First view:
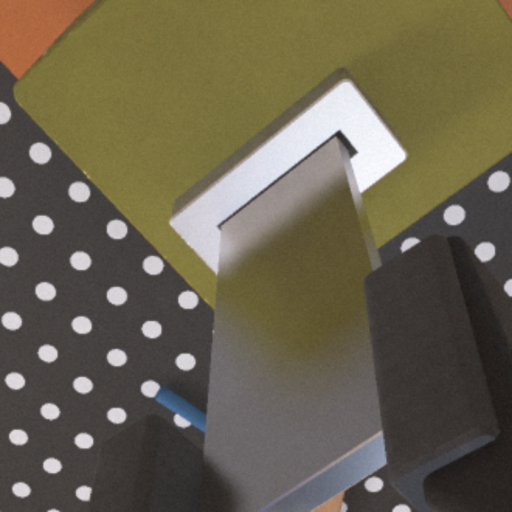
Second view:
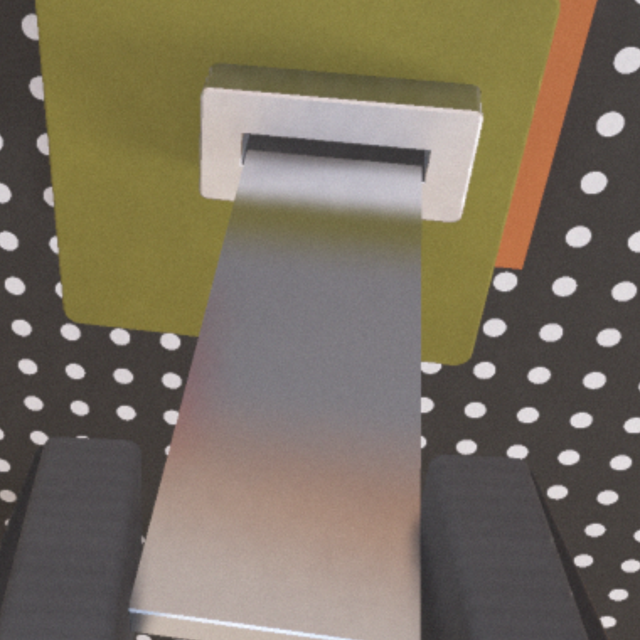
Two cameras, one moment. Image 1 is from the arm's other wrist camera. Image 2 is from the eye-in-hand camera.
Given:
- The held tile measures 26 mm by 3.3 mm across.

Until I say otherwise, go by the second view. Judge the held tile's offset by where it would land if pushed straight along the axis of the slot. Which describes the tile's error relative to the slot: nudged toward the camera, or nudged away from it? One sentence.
It's nudged away from the camera.
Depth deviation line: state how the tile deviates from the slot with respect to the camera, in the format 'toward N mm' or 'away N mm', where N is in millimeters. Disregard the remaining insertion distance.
away 0.9 mm
